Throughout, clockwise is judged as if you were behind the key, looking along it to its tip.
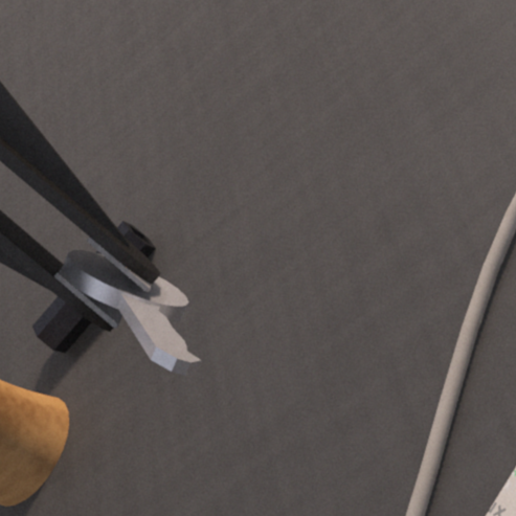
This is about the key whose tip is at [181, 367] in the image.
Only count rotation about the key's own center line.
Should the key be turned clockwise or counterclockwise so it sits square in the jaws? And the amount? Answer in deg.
counterclockwise, 19°
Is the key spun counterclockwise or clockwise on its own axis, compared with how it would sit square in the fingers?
clockwise
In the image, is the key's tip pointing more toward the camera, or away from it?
toward
